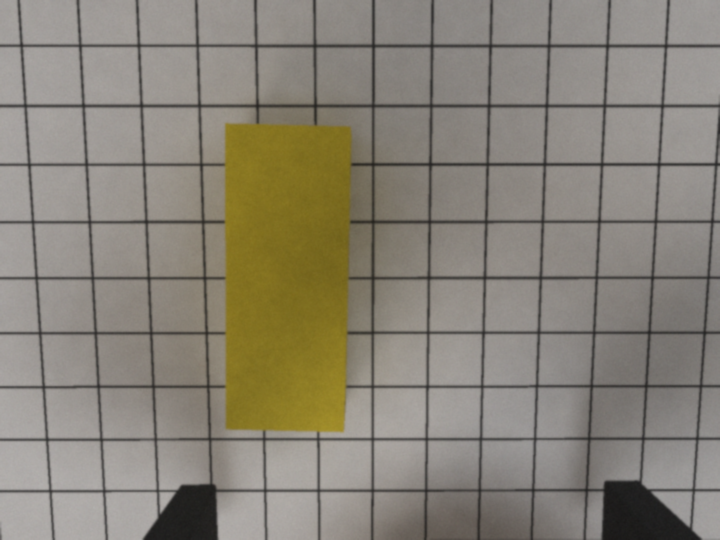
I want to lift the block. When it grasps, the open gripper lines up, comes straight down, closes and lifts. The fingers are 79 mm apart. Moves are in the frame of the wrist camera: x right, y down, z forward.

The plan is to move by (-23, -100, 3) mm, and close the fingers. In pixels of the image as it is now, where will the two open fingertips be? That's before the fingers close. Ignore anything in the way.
(111, 58) and (485, 55)

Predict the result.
The fingers miss it, and close on air.

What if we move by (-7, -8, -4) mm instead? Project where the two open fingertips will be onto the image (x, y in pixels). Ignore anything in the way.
(180, 504) and (574, 501)
